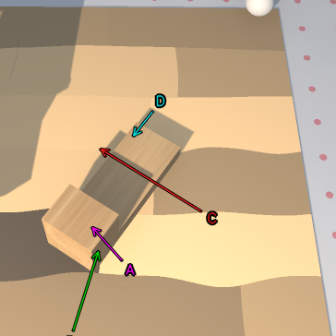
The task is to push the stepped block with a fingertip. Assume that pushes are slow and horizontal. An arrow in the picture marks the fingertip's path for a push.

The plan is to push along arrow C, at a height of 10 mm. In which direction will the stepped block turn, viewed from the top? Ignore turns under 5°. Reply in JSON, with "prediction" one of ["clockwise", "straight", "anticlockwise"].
{"prediction": "anticlockwise"}
